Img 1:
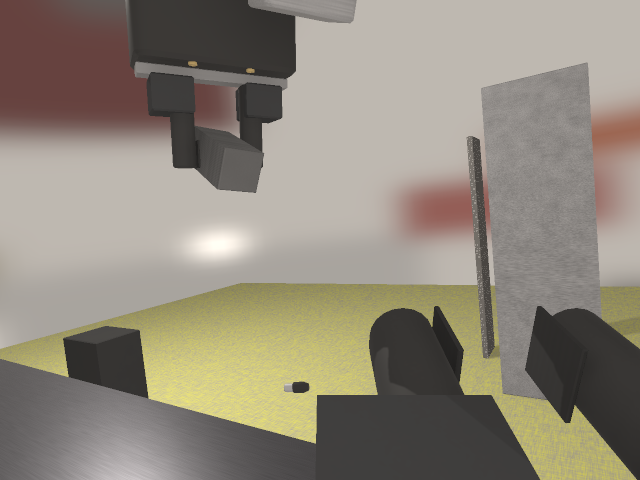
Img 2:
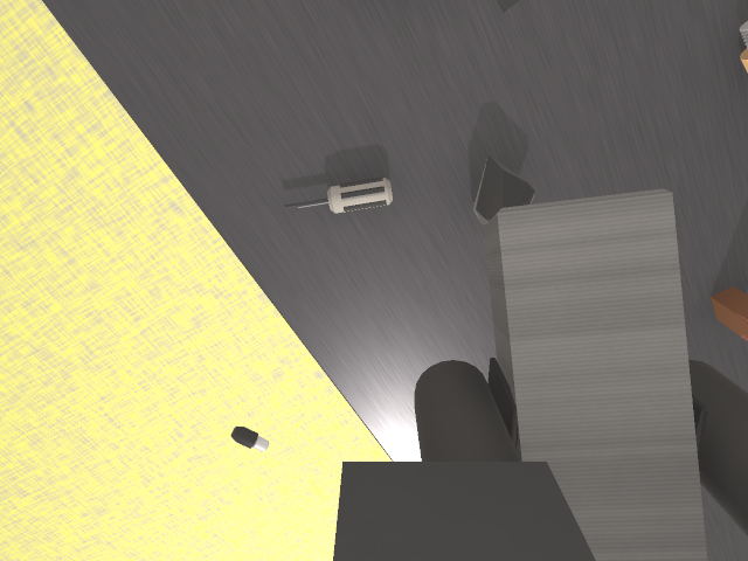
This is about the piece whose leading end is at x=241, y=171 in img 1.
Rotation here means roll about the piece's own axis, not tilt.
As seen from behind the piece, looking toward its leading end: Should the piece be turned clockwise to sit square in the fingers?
Yes
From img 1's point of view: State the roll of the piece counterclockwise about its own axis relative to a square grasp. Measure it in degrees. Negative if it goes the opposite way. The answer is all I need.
-8
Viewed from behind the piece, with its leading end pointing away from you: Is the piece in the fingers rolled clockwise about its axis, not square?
No
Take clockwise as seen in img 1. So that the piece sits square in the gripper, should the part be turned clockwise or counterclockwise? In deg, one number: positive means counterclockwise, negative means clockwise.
+8
